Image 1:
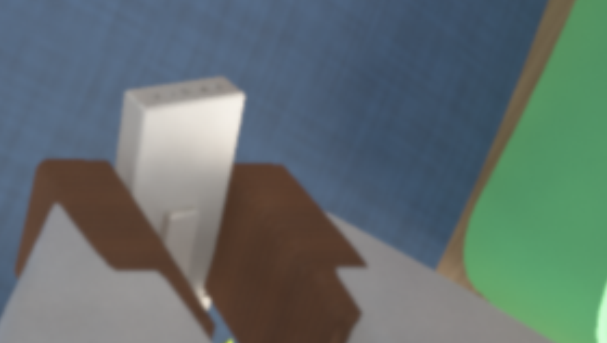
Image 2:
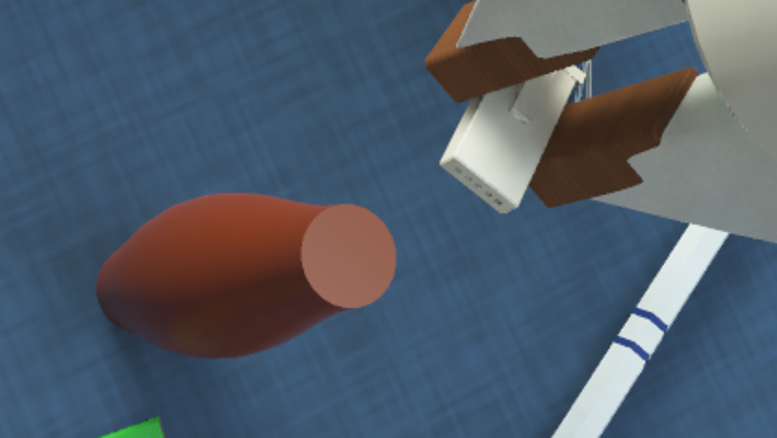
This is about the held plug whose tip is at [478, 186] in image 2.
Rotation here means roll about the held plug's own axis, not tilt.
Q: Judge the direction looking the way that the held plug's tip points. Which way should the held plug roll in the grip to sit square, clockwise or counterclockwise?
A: counterclockwise
